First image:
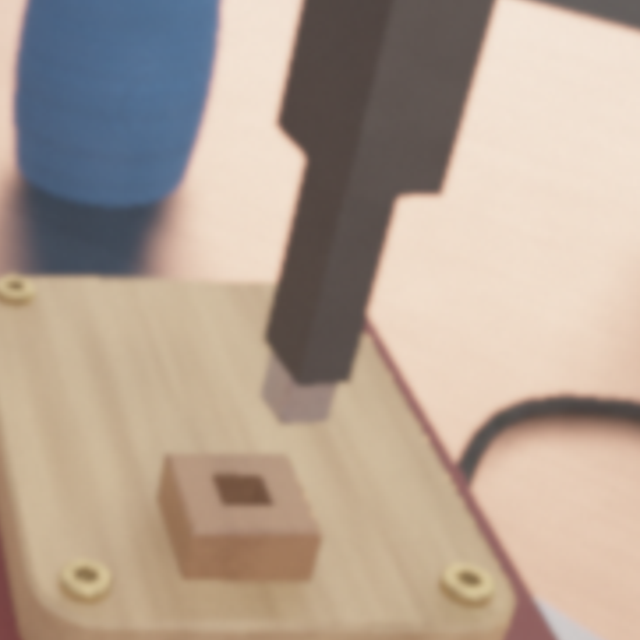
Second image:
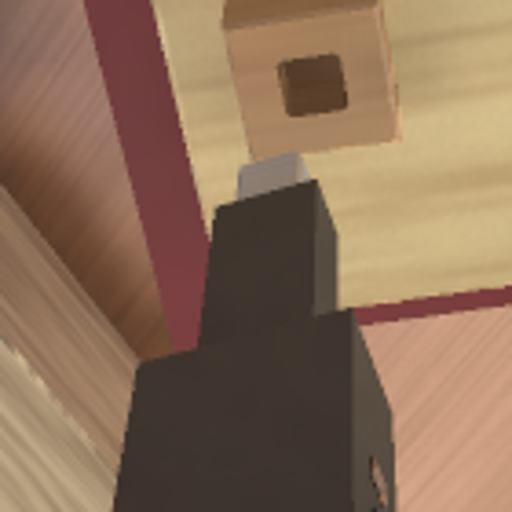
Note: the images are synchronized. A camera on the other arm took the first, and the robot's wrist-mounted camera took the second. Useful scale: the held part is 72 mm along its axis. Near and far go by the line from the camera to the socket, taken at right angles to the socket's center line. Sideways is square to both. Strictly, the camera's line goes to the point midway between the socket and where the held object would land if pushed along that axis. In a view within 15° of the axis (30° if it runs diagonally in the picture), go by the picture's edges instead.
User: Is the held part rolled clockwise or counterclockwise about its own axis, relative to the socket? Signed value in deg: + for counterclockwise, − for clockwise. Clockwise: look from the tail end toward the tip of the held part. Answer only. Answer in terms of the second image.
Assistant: 8

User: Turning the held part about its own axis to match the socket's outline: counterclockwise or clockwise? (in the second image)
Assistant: Clockwise

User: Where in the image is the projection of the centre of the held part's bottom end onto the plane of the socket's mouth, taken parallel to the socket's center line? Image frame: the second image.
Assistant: [283, 111]

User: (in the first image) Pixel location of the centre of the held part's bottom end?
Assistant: [293, 408]

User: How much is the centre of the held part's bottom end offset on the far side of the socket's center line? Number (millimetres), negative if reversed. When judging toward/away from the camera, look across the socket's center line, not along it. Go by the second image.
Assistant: 2.6

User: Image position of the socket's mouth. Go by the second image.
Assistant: [313, 86]

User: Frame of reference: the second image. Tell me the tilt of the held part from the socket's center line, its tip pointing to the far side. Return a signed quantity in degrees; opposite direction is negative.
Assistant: 0

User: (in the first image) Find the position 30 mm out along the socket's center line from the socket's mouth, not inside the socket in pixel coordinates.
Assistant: [300, 239]

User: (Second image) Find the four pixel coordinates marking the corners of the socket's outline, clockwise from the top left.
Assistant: [275, 62], [339, 52], [350, 109], [287, 118]

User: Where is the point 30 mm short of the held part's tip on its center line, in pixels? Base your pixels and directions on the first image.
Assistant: [362, 131]

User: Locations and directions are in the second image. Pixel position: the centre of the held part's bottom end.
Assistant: [278, 184]

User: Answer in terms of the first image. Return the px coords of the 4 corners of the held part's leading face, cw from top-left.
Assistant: [257, 395], [307, 391], [330, 422], [279, 426]

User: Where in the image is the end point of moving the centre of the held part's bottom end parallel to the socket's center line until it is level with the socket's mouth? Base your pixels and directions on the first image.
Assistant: [269, 508]

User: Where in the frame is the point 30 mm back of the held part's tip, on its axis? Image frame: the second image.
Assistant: [264, 414]

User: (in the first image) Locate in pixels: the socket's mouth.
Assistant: [242, 490]
